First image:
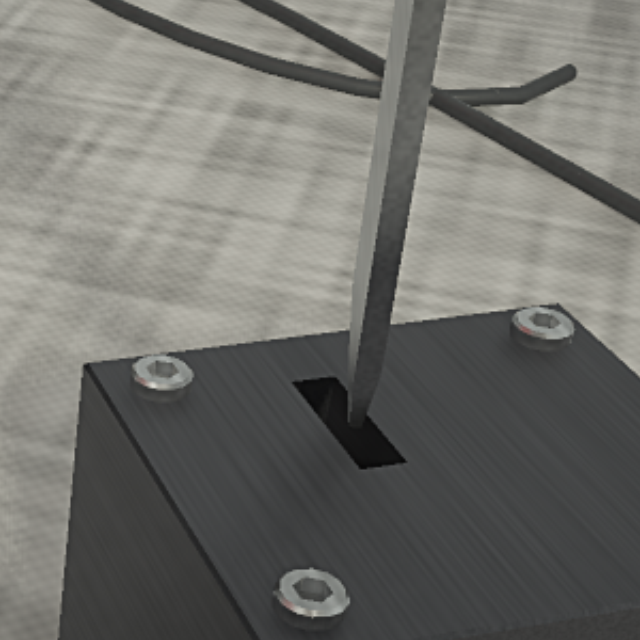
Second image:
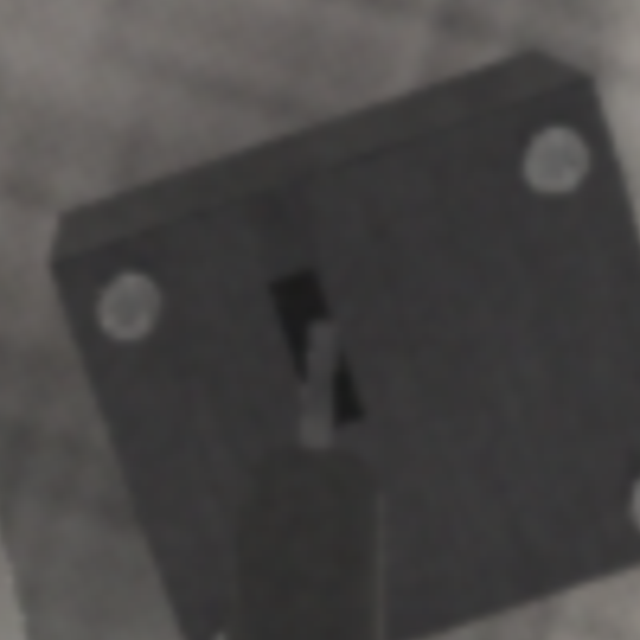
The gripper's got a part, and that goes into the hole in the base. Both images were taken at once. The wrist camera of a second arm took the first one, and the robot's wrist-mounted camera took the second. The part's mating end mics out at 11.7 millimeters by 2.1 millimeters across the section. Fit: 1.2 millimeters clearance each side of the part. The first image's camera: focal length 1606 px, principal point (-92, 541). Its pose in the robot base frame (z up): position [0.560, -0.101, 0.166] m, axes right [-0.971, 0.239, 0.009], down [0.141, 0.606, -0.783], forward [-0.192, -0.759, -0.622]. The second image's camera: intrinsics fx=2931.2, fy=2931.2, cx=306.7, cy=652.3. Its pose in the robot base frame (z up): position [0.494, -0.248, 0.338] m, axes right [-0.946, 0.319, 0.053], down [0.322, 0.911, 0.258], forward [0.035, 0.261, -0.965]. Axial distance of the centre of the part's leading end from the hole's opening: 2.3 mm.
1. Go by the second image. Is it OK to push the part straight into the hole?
No. Swing the part's back end 4 deg right and 8 deg up in the image, pivoting on its leading end. Turn it 24 deg counterclockwise, as seen from its back end. Then slide it straight in.
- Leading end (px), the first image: (354, 401)
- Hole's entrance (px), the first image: (347, 420)
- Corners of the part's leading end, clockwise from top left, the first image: (347, 375), (359, 376), (361, 427), (348, 427)
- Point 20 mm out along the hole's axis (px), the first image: (392, 213)
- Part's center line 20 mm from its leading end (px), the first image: (385, 208)
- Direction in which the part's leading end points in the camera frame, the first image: [0.08, 0.69, 0.72]
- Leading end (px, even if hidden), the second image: (319, 360)
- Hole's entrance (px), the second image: (316, 351)
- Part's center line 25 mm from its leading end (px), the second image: (312, 458)
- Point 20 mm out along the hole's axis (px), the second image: (330, 390)
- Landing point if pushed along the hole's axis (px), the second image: (318, 356)
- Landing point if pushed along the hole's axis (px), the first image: (349, 423)
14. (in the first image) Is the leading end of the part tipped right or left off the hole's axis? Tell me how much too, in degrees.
2 deg right
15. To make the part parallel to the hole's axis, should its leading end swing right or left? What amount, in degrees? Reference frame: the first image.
2 deg left
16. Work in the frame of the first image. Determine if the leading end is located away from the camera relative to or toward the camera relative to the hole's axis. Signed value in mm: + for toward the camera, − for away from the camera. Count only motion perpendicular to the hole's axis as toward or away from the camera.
0.4
